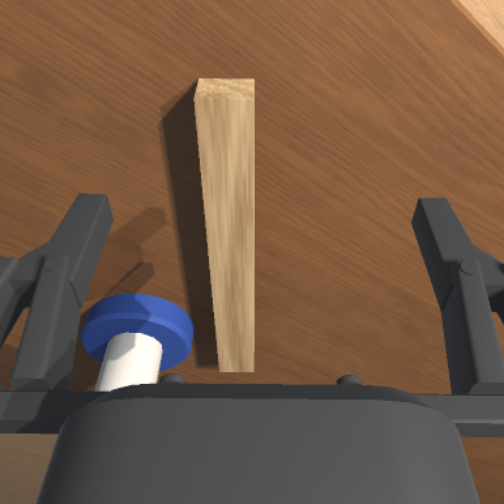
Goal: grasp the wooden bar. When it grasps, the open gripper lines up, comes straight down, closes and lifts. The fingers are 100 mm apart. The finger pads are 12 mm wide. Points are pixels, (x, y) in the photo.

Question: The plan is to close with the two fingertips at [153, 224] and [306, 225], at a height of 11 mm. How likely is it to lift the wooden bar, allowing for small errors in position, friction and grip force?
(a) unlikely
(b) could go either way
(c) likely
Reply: c
